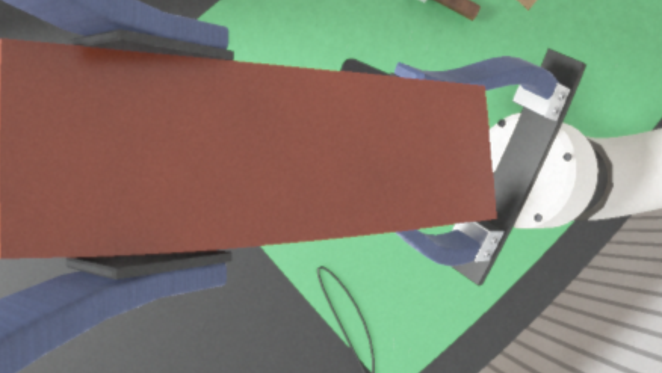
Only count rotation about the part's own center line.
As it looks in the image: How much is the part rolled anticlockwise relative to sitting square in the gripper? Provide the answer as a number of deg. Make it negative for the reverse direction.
5.6

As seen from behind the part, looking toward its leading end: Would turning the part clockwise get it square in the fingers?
Yes
